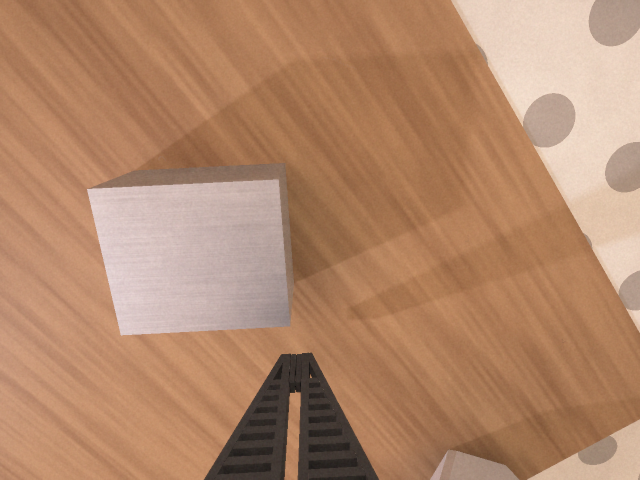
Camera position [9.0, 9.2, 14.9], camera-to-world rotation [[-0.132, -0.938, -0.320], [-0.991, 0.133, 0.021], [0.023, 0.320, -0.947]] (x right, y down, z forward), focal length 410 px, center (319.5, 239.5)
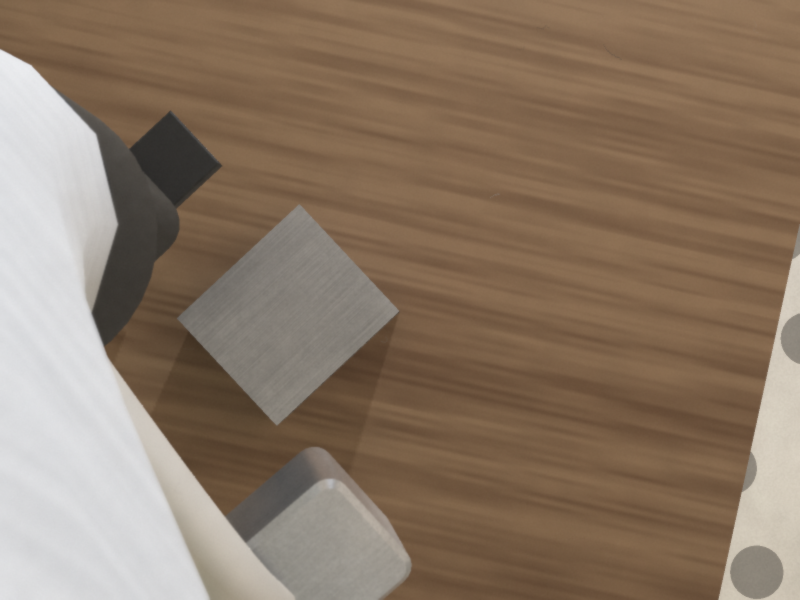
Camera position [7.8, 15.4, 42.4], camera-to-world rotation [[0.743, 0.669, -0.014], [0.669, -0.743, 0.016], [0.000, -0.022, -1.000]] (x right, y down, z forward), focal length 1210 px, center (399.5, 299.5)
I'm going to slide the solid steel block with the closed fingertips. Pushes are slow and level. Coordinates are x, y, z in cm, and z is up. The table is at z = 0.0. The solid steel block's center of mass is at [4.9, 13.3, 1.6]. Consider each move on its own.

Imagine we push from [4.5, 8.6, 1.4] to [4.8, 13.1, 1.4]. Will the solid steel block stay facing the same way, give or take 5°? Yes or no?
Yes

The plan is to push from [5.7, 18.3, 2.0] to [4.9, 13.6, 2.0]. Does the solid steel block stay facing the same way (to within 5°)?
Yes.

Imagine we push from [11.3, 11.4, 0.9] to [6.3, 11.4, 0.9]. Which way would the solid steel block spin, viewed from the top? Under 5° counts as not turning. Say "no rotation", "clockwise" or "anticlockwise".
clockwise

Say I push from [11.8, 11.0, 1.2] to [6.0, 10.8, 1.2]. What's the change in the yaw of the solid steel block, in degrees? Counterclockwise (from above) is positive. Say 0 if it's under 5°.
-13

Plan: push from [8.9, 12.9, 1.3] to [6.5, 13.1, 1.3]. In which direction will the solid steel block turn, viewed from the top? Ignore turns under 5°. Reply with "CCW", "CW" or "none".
none
